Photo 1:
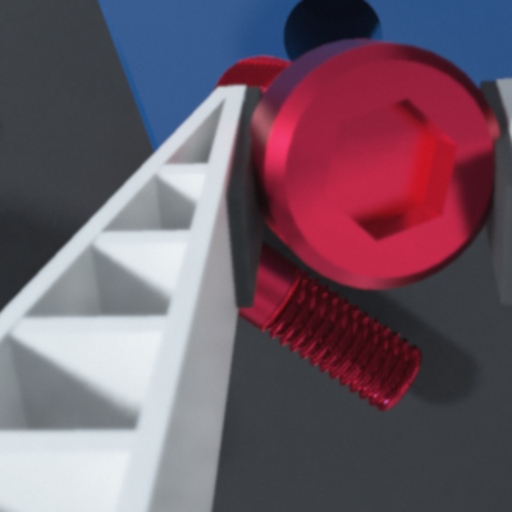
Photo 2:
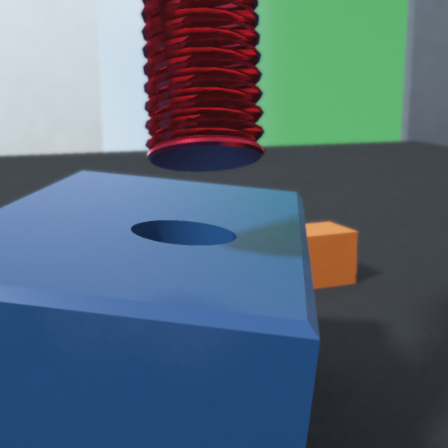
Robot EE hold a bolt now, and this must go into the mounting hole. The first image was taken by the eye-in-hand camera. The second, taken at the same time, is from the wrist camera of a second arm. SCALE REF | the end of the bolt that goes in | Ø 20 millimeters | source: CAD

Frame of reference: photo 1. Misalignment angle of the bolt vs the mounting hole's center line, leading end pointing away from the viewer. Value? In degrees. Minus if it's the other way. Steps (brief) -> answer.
Leading end at (259, 105)
50 mm back along its center line: (325, 137)
If it were straight, that would be at (233, 219)
The difference has a component of 85.0 px toward the viewer
At about 6.02 px/mm, that's 85.0 / 6.02 = 14.1 mm
Its rear end leans asin(14.1 / 50) = 16° that way, so its leading end points away from the viewer
Answer: 16

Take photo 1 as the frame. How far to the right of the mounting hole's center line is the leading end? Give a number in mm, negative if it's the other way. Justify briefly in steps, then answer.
Leading end at (259, 105), mounting hole at (333, 37)
Gap along the axis ≈ 16.3 mm
Pushed straight in, it lands at (265, 78)
Its miss has a component of 60.6 px to the left
Scale that way ≈ 4.83 px/mm
Offset = 60.6 / 4.83 = 12.5 mm
Answer: -12.5

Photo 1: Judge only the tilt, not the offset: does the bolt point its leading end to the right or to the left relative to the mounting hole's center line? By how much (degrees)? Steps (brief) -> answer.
Leading end at (259, 105)
50 mm back along its center line: (325, 137)
If it were straight, that would be at (233, 219)
The difference has a component of 79.5 px to the right
At about 6.61 px/mm, that's 79.5 / 6.61 = 12.0 mm
Its rear end leans asin(12.0 / 50) = 14° that way, so its leading end points to the left
Answer: 14° left

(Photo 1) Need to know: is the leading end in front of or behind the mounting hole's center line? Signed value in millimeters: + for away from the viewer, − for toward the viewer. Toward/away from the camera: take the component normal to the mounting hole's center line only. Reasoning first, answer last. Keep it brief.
Photo 1: leading end at (259, 105), mounting hole at (333, 37)
Photo 2: leading end at (205, 159), mounting hole at (183, 232)
Let g be the gap along the axis, d the offset away from photo 1's camera, and s the offset to the right in photo 1
s ≈ -12.5 mm
In photo 1 it looks 14.0 mm out along the axis: 0.29 g + 0.95 d + 0.09 s = 14.0
In photo 2 it looks 12.2 mm out along the axis: 0.97 g - 0.12 d + 0.19 s = 12.2
Solving: g = 16.4 mm, d = 10.9 mm
Answer: 10.9
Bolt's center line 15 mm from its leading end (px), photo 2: (202, 71)
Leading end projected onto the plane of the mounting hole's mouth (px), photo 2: (197, 255)

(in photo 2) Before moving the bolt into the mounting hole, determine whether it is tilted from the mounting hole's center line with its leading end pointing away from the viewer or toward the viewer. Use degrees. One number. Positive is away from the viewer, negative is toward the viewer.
-21

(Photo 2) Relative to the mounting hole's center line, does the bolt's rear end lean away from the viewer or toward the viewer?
Away

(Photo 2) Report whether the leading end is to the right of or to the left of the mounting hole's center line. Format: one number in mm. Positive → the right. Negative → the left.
2.8

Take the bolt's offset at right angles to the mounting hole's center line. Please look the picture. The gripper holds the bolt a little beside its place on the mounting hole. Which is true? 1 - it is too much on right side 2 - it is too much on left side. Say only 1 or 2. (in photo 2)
1
